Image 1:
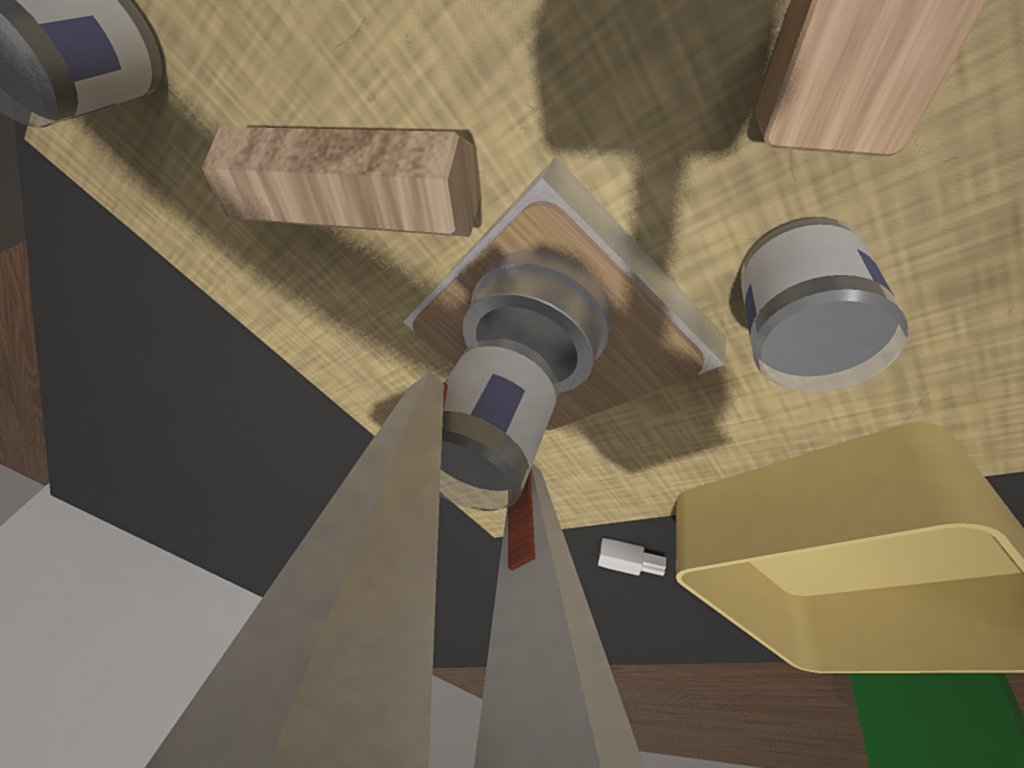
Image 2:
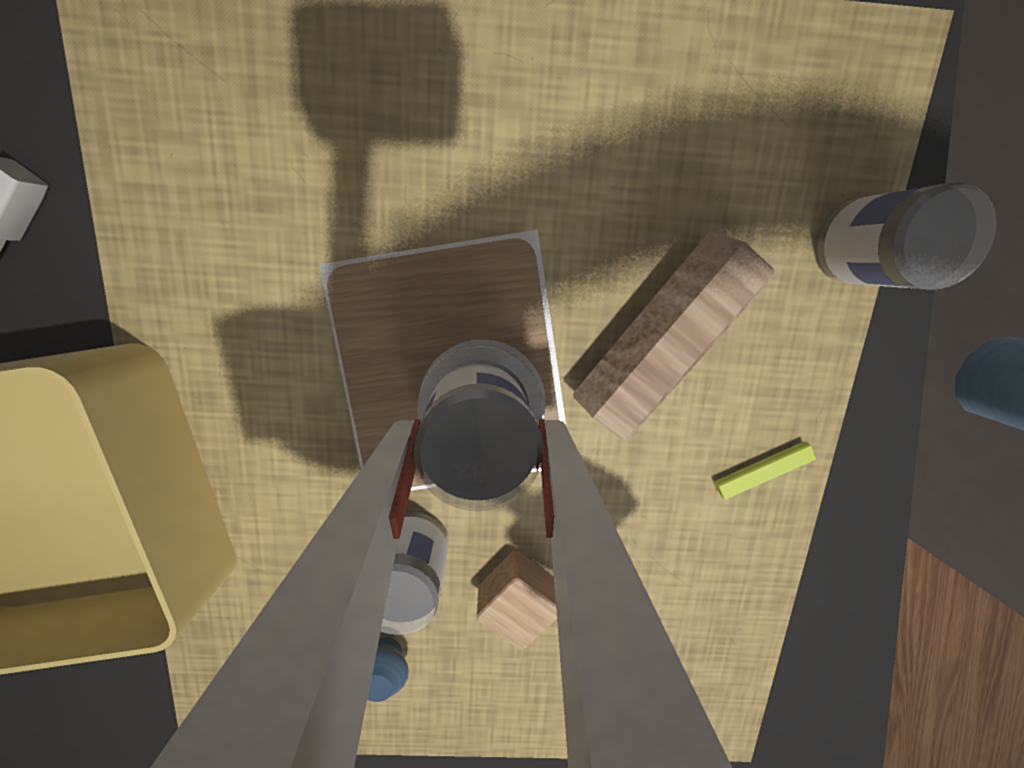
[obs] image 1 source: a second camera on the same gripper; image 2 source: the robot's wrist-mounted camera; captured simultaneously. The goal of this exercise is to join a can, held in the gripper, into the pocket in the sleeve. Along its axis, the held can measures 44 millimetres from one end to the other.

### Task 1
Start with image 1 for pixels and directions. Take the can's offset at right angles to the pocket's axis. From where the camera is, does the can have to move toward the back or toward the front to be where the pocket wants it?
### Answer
front

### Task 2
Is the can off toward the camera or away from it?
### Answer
away

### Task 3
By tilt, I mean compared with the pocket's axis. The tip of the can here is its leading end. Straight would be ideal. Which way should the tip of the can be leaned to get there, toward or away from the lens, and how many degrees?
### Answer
Toward the lens, 6°
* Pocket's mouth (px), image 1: (525, 348)
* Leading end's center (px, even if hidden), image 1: (510, 375)
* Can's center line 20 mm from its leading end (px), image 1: (490, 416)
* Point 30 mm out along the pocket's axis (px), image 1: (495, 413)
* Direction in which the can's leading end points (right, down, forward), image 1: [0.33, -0.67, 0.67]
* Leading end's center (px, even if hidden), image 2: (477, 411)
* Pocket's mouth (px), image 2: (480, 409)
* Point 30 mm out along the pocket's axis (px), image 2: (474, 425)
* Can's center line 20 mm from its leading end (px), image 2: (478, 427)
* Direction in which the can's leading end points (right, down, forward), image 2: [-0.08, -0.21, 0.97]
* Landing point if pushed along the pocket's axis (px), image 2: (480, 405)
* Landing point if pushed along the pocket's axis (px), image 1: (522, 350)
